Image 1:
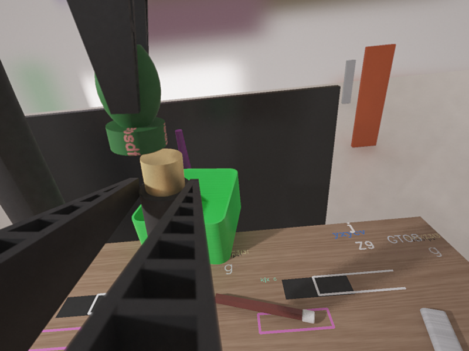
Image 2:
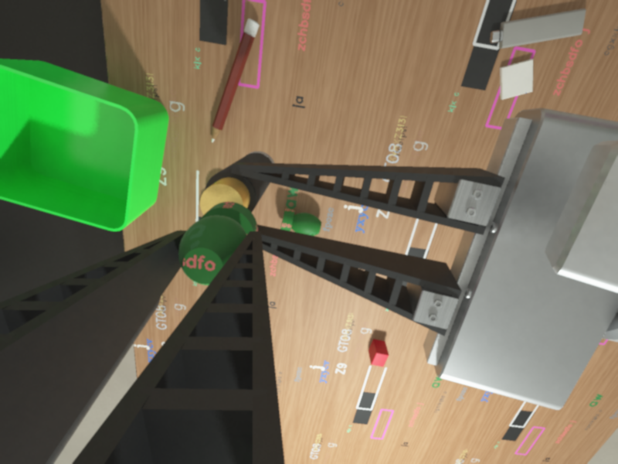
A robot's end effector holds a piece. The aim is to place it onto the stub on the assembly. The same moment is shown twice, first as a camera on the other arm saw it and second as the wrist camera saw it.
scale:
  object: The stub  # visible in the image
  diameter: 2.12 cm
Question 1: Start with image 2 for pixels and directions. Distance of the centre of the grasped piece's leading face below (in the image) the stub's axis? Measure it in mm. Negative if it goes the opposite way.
8

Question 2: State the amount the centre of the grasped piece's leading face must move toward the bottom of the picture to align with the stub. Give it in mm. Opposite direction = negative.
-8

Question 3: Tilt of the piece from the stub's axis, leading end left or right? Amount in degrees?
0 degrees

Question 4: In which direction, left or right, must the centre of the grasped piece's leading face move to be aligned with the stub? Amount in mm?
Left, 6 mm

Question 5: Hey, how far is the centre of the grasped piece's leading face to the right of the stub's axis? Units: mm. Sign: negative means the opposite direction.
6
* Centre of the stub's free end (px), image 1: (161, 156)
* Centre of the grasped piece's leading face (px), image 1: (140, 145)
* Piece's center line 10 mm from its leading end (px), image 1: (136, 124)
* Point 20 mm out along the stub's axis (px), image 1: (156, 118)
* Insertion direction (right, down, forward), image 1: [-0.01, 0.88, 0.47]
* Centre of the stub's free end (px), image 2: (221, 205)
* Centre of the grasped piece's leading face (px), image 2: (230, 227)
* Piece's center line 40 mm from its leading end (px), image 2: (205, 263)
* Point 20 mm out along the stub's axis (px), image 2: (209, 217)
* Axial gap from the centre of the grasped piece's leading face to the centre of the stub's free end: 9 mm
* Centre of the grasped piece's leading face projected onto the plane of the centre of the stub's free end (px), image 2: (234, 222)
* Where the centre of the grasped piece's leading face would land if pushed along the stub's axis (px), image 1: (143, 162)

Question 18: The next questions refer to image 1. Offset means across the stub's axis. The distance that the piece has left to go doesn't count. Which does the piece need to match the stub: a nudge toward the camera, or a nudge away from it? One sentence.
It needs a nudge away from the camera.

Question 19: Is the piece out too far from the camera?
No
